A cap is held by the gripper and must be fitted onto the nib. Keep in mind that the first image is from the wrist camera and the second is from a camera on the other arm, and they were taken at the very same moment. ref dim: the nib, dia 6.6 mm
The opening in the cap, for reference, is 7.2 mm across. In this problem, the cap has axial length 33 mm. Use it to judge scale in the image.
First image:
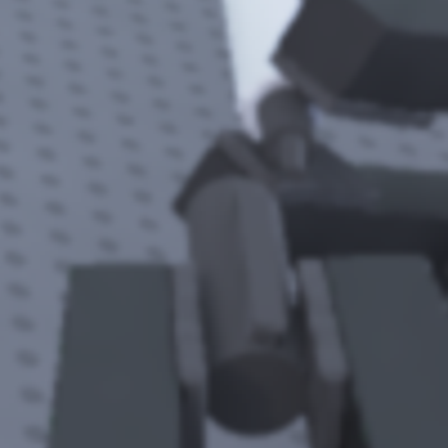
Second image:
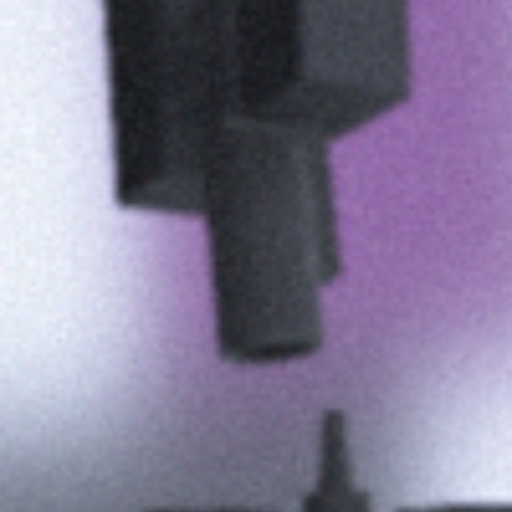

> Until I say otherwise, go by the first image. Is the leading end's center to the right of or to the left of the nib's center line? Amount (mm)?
left, 7.4 mm

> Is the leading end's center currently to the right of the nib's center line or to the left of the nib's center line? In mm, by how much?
left, 7.4 mm

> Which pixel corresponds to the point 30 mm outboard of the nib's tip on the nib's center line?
x=320, y=299

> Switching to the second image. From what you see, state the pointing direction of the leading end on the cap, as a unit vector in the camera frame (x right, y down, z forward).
[0.07, 0.99, -0.16]

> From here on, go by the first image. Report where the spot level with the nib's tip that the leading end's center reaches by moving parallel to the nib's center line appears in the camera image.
x=228, y=188

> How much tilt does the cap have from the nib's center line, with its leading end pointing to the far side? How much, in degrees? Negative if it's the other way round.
-5

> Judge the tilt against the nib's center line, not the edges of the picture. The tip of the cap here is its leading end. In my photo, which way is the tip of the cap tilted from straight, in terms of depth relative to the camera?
Toward the camera

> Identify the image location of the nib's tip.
x=295, y=174

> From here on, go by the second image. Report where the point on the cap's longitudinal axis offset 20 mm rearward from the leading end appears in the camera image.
x=251, y=146

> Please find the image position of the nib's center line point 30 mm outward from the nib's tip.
x=321, y=95

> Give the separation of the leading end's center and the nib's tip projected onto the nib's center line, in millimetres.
7.3 mm

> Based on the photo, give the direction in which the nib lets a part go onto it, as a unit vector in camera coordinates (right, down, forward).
[-0.01, 0.98, -0.21]

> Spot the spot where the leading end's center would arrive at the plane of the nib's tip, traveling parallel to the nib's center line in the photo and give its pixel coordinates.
x=274, y=429

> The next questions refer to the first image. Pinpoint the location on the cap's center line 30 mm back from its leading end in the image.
x=252, y=374

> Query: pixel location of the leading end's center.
x=231, y=215

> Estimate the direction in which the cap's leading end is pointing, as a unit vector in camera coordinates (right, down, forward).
[0.12, -0.56, 0.82]

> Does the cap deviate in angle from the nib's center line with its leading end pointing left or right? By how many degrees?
0 degrees

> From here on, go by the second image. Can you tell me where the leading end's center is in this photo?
x=272, y=352

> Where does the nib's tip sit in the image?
x=333, y=412
